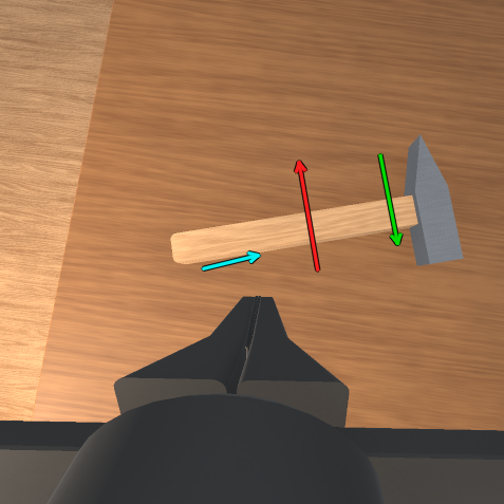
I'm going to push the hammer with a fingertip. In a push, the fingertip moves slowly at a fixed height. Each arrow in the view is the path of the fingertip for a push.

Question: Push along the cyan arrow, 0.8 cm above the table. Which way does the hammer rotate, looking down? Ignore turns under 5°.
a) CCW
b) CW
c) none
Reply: c
